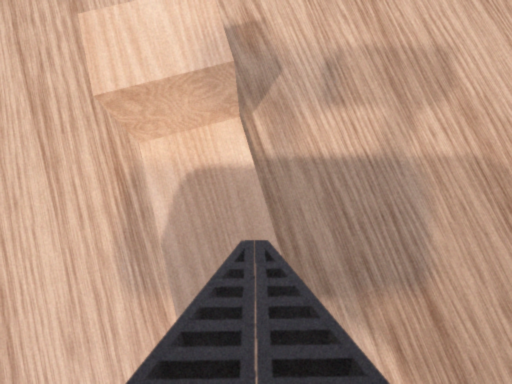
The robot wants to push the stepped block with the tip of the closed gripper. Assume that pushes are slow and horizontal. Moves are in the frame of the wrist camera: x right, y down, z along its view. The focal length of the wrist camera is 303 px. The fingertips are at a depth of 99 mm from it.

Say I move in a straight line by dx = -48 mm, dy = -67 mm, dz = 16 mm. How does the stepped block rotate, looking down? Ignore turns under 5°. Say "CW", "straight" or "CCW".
straight

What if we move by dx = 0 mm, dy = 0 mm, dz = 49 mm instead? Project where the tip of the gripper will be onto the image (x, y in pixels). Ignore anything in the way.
(255, 228)

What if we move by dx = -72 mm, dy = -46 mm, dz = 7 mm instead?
(48, 112)

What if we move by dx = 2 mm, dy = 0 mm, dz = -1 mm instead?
(260, 246)

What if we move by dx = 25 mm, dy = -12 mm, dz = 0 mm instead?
(331, 209)

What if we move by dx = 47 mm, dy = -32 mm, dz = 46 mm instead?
(353, 161)

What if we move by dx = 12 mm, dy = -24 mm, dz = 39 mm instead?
(280, 178)
